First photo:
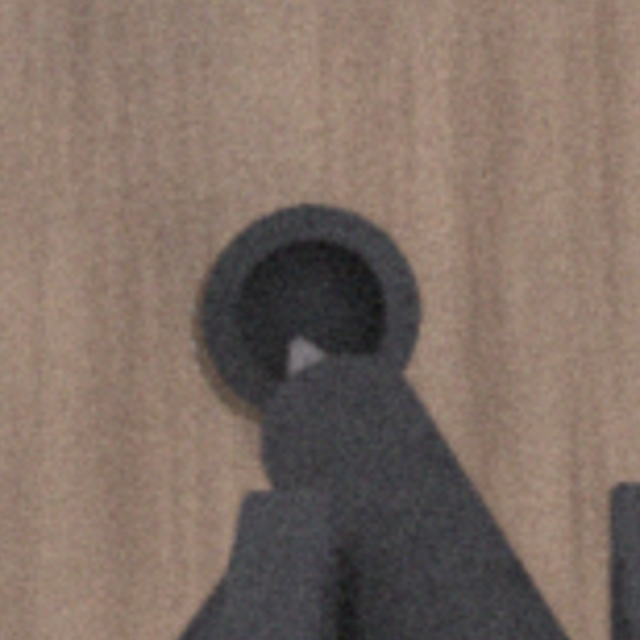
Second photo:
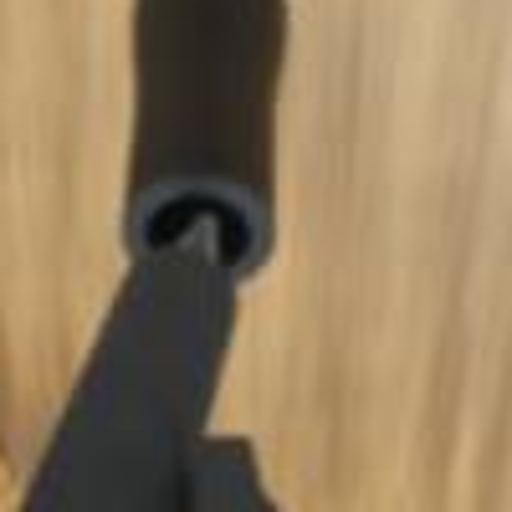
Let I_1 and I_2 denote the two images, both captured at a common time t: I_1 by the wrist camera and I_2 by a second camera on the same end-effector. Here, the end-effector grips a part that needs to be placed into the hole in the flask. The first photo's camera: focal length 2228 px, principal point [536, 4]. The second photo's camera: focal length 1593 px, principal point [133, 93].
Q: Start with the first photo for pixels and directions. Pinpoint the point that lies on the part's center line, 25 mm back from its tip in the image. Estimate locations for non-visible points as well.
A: [346, 442]
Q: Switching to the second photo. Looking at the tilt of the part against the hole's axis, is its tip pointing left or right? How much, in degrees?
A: 7 deg right
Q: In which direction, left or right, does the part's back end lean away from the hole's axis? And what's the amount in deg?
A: 7 deg left
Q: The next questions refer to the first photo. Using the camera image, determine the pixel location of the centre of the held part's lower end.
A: [299, 347]
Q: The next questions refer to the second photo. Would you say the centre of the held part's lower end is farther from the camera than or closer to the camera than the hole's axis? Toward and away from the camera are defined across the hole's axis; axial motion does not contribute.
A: Closer
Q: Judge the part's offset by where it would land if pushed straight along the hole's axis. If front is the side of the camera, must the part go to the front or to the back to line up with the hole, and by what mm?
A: To the back, 3 mm.
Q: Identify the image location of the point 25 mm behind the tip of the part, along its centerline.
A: [176, 308]
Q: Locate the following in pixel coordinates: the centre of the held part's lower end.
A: [208, 220]
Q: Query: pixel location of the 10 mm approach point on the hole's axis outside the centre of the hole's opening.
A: [195, 291]
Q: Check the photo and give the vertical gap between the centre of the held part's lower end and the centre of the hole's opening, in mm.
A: 0
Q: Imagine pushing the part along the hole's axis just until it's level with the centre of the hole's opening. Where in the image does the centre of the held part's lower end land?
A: [208, 217]
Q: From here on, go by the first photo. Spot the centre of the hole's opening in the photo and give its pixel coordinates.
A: [312, 313]
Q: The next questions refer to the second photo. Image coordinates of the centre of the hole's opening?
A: [198, 235]
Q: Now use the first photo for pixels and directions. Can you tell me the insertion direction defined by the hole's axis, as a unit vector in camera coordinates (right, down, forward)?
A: [-0.13, 0.16, 0.98]
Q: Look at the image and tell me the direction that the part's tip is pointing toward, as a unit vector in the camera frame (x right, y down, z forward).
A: [-0.25, -0.16, 0.96]
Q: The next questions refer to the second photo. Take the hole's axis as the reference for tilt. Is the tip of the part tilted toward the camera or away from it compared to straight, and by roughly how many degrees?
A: Away from the camera, 18°
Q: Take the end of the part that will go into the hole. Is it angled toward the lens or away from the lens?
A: Away from the lens
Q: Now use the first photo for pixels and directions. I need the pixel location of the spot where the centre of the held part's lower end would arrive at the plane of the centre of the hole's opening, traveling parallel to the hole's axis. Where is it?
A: [299, 347]
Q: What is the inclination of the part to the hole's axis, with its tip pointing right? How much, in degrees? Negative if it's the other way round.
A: -7
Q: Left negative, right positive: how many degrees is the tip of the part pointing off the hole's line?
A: -7°
